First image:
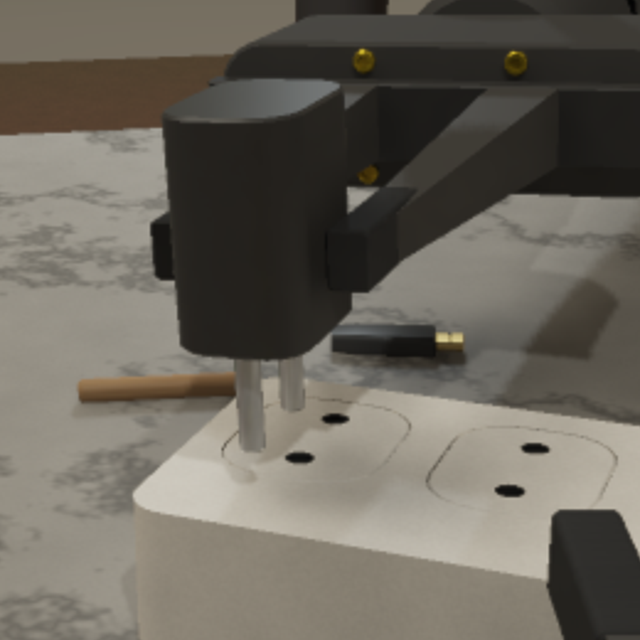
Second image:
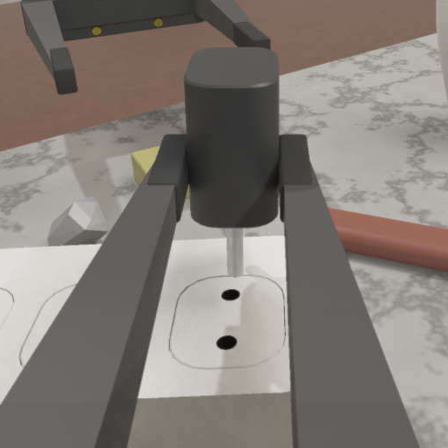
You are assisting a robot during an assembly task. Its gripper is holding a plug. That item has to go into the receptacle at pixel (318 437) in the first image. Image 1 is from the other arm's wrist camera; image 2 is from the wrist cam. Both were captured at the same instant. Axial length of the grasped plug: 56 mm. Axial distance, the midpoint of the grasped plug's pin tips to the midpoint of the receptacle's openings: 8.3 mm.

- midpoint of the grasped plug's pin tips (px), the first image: x=273, y=428
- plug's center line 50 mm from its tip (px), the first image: x=256, y=137
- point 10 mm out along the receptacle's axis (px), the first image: x=318, y=386
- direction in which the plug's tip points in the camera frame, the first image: [0.05, 0.92, 0.39]
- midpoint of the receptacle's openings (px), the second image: x=228, y=317
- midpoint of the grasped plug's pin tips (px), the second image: x=237, y=253
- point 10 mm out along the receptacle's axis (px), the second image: x=225, y=286
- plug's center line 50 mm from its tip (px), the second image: x=233, y=87
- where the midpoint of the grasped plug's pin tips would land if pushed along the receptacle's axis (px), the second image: x=239, y=278
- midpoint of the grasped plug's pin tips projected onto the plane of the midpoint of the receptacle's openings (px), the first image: x=273, y=472
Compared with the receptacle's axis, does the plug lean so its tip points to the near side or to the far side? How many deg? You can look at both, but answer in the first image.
near side, 1 degree
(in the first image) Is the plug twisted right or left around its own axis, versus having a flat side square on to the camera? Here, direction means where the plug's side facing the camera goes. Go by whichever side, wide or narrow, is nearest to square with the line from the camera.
left
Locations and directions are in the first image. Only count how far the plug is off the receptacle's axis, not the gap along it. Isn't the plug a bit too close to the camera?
Yes
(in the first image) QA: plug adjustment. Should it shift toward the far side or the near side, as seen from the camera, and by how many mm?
Far side, 15.2 mm
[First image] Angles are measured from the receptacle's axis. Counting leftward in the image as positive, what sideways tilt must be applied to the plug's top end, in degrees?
-3°
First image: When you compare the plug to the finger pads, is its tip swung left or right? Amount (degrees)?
0 degrees
